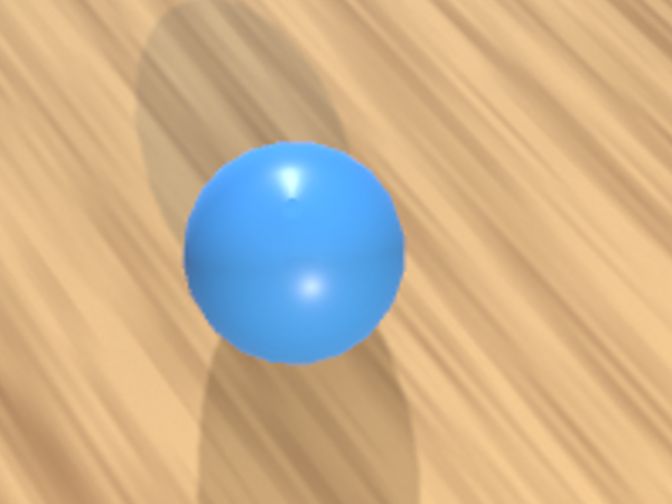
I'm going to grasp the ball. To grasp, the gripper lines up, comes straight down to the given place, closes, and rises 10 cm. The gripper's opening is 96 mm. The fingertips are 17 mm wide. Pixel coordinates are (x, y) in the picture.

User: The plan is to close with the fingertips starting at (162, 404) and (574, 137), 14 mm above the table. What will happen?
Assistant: It's held firmly, and lifts cleanly.
